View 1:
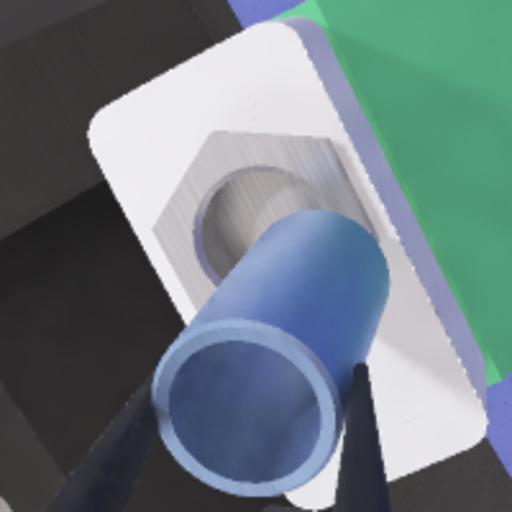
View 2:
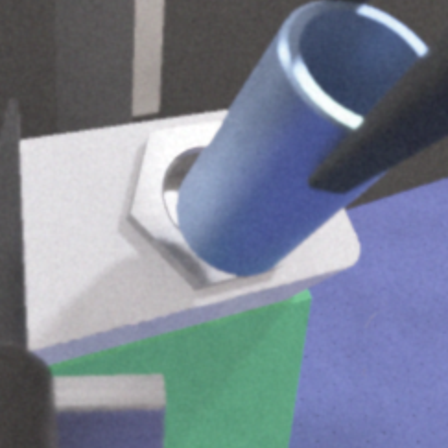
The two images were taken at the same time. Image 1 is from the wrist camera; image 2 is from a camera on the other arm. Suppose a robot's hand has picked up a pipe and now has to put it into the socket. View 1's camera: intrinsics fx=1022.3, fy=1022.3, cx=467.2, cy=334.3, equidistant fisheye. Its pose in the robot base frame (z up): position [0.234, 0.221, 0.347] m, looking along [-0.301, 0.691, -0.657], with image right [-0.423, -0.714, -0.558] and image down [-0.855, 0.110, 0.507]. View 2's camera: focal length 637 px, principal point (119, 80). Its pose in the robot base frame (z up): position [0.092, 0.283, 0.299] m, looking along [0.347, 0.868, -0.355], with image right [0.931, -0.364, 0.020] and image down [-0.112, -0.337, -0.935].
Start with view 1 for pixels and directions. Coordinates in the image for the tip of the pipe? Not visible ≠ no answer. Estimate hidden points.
(318, 279)

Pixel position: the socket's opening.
(262, 237)

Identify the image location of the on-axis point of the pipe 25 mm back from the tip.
(298, 314)

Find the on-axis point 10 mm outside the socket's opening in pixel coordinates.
(255, 246)

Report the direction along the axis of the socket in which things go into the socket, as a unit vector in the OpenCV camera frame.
[-0.01, -0.33, 0.94]

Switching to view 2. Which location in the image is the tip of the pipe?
(233, 216)

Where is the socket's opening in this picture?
(216, 196)

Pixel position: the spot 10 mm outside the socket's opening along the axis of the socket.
(226, 185)

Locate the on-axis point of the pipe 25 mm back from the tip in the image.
(266, 178)

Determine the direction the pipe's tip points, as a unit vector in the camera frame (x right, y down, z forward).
[-0.21, 0.57, 0.79]

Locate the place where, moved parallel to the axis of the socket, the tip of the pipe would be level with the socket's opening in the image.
(200, 246)

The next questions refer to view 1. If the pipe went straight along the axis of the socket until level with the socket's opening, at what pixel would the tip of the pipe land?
(331, 251)

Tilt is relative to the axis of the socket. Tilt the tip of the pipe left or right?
Left

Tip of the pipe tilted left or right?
Right

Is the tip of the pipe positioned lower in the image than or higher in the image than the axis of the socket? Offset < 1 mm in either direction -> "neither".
lower

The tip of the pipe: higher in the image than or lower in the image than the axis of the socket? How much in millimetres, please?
4.2 mm lower

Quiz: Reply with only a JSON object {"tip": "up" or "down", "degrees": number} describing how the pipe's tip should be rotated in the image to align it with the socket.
{"tip": "down", "degrees": 2}

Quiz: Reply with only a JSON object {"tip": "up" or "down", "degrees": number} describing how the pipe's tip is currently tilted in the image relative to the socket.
{"tip": "up", "degrees": 2}

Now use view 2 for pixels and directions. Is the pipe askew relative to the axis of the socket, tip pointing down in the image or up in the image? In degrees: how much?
3° down
